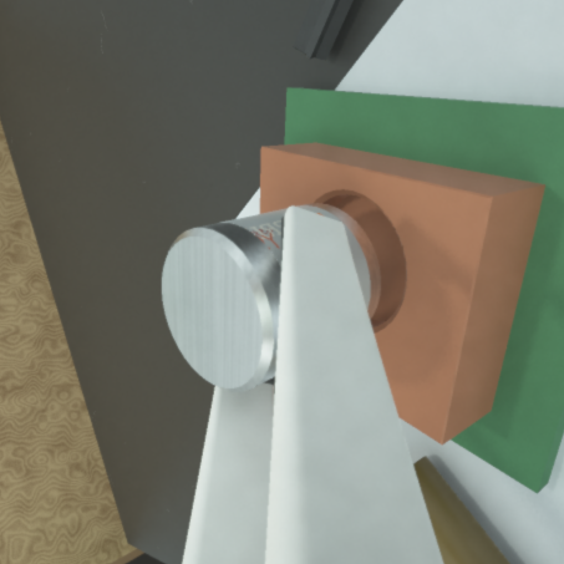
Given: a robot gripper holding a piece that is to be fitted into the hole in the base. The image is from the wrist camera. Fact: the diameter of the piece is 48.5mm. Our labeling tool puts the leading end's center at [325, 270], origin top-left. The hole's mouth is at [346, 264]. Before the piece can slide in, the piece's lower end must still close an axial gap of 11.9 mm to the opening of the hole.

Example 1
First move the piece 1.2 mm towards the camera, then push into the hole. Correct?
No. That move goes the wrong way. Tilt the piece's tail end 3 deg up in the image and 7 deg away from the camera, pivoting on its leading end. Shift the piece 1.2 mm away from the camera. Then slide it straight in.
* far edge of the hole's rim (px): [304, 275]
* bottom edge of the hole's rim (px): [364, 329]
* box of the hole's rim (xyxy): [300, 195, 402, 330]
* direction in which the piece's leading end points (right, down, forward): [0.69, -0.24, 0.68]
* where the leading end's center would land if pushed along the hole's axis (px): [348, 264]
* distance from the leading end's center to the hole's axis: 1.3 mm
